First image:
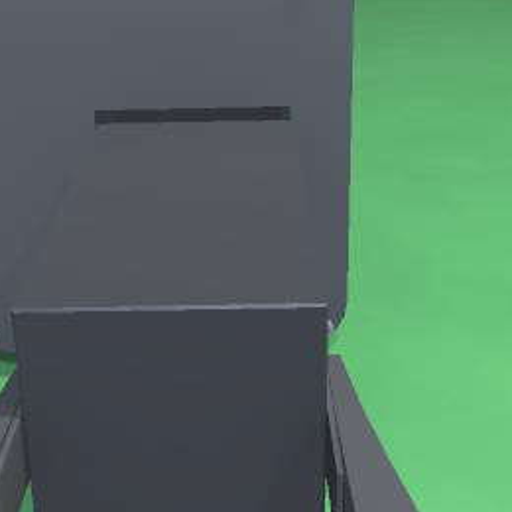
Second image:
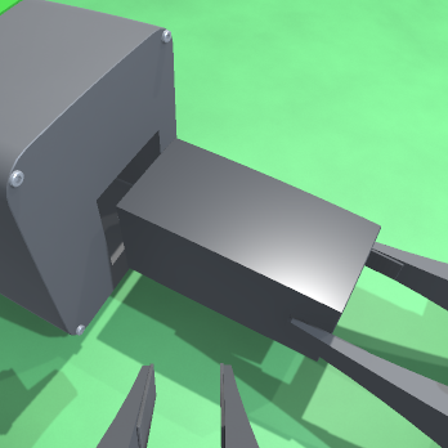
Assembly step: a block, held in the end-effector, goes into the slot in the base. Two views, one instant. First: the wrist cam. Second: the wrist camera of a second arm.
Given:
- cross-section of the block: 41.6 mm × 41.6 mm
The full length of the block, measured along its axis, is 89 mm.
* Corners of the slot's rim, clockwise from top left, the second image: (158, 129), (164, 197), (112, 265), (96, 200)
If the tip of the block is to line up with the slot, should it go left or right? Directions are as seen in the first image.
Left
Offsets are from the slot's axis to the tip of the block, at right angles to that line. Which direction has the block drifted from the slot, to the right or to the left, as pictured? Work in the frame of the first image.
It has drifted to the right.
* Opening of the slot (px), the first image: (195, 200)
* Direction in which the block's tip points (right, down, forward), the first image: [0.00, -0.36, 0.93]
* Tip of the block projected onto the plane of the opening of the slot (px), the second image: (135, 197)
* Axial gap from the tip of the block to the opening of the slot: 7 mm
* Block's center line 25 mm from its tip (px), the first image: (194, 256)
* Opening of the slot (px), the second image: (134, 198)
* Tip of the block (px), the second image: (150, 203)
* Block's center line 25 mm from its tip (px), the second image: (202, 227)
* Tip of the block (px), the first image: (198, 211)
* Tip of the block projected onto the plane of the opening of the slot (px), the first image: (199, 200)
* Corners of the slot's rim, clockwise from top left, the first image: (94, 110), (290, 106), (290, 284), (107, 288)
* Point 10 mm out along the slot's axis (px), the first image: (194, 216)
